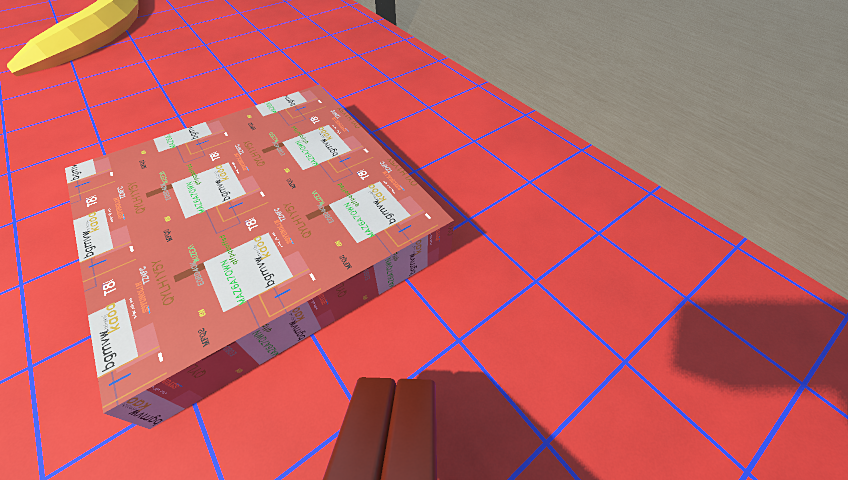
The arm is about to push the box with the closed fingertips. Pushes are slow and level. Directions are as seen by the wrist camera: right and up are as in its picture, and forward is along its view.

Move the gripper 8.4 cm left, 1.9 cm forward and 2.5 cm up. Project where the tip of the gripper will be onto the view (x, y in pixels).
(186, 318)

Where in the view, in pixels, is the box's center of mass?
(257, 210)

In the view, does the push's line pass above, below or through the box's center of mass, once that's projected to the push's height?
Below it

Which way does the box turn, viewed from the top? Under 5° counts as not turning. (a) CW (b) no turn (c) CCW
a
